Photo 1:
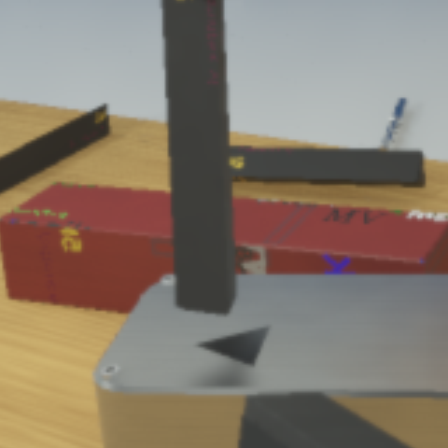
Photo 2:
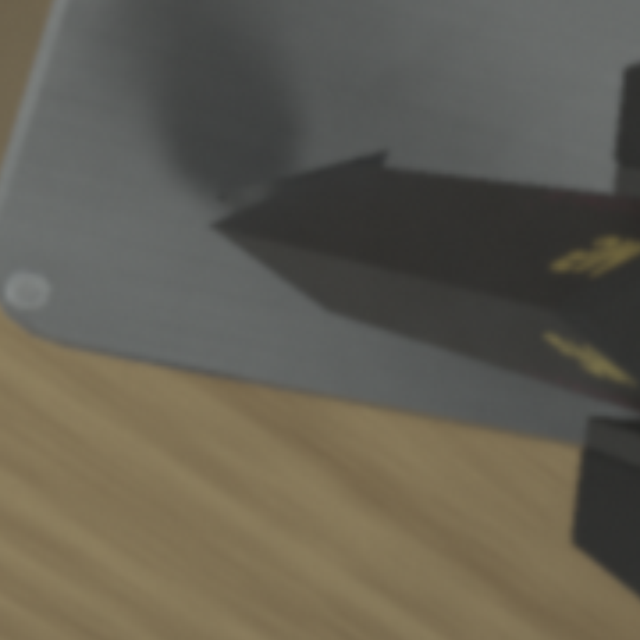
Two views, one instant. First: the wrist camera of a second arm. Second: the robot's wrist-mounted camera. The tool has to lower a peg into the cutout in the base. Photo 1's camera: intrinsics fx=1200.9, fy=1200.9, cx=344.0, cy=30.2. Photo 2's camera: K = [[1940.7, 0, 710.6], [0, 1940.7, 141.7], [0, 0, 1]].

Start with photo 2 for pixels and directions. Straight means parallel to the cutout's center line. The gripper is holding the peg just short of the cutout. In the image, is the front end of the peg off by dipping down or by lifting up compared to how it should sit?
down

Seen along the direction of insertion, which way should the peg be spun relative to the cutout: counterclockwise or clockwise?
It should be spun clockwise.

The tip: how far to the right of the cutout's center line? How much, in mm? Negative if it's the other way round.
-5

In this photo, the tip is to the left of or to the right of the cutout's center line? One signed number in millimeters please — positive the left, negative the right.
5

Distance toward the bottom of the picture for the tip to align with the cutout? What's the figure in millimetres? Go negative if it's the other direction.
2

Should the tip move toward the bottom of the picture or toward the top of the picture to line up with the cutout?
down
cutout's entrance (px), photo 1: (239, 345)
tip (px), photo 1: (214, 309)
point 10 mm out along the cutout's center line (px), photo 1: (235, 304)
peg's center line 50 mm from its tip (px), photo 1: (204, 83)
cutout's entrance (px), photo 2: (314, 219)
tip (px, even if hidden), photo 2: (291, 232)
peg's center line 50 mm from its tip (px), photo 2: (497, 279)
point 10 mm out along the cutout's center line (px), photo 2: (341, 246)
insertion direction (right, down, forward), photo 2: [-0.44, -0.23, 0.87]
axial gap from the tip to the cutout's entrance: 9 mm
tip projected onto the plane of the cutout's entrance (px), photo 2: (269, 209)
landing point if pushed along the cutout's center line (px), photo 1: (218, 345)

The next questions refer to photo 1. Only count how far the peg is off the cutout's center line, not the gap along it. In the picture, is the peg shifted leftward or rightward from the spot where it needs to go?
It's shifted leftward.

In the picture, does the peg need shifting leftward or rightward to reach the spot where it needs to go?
It needs shifting rightward.
